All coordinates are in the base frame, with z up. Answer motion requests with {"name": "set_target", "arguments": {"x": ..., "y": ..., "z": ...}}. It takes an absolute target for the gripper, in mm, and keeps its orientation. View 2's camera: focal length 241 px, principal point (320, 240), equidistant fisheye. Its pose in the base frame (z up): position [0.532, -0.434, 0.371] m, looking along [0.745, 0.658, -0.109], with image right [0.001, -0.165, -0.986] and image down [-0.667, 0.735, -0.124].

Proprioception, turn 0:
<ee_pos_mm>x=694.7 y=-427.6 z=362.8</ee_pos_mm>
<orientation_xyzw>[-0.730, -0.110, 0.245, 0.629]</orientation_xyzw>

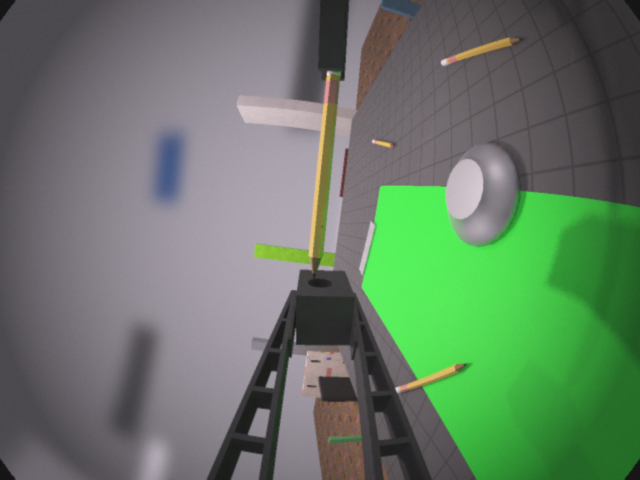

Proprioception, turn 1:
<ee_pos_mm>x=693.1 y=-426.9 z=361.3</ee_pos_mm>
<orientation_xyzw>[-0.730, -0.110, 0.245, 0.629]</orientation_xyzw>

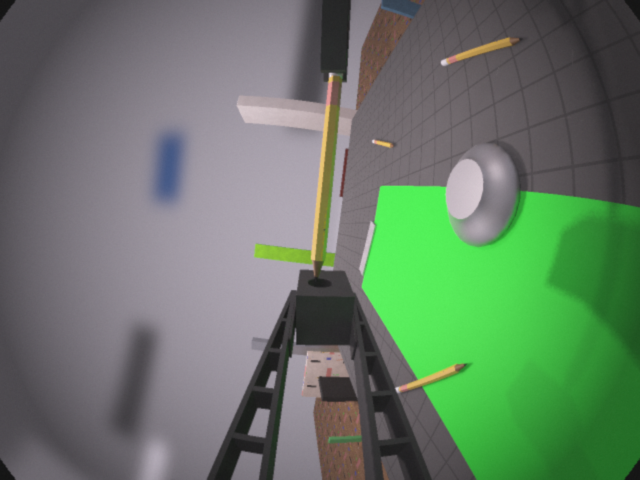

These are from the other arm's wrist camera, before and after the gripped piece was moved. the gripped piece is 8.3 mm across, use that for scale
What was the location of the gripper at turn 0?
x=694.7 y=-427.6 z=362.8

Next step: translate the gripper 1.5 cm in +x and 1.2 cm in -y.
{"name": "set_target", "arguments": {"x": 708.1, "y": -438.9, "z": 361.3}}

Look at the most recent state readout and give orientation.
[-0.730, -0.110, 0.245, 0.629]
